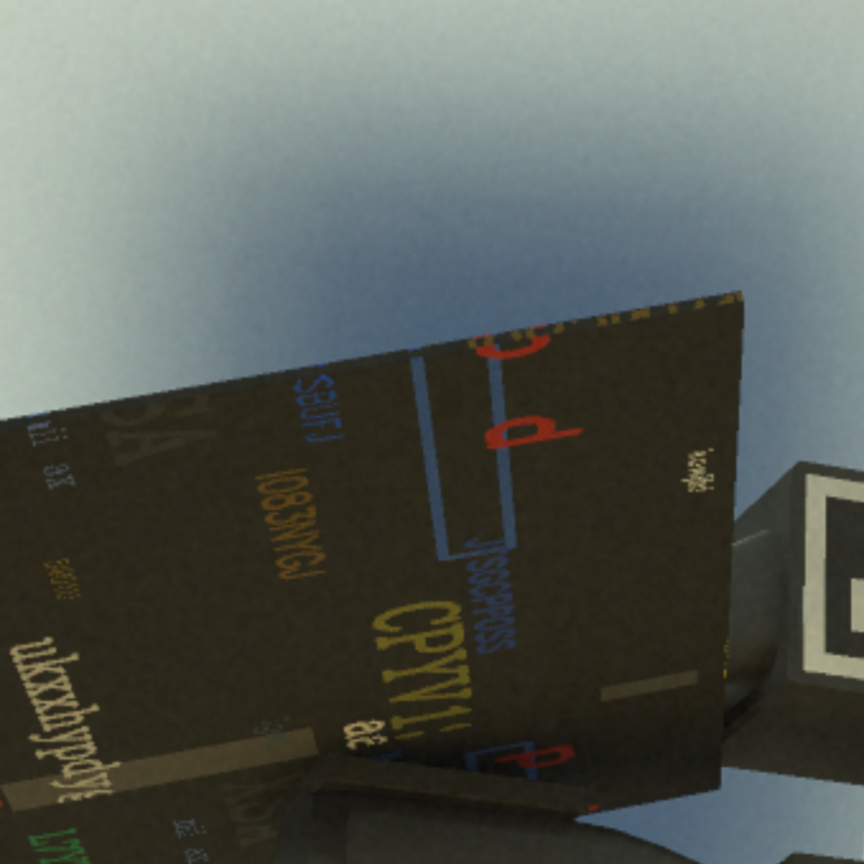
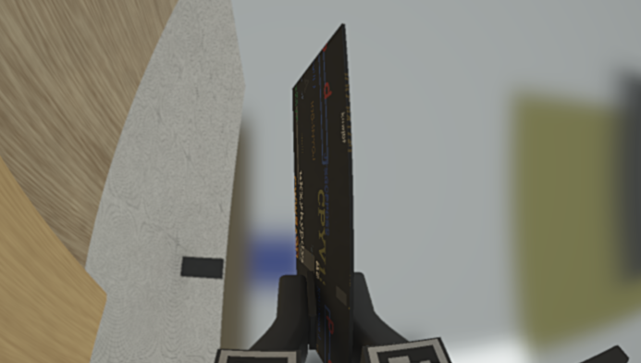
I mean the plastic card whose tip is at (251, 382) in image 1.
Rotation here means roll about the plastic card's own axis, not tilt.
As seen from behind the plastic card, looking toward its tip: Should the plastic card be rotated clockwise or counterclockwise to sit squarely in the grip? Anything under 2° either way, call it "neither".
counterclockwise
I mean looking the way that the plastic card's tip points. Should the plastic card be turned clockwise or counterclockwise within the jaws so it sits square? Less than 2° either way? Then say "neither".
counterclockwise
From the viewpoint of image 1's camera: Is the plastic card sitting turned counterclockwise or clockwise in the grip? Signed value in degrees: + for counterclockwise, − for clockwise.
13
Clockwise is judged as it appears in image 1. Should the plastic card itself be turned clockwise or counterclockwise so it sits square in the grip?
clockwise
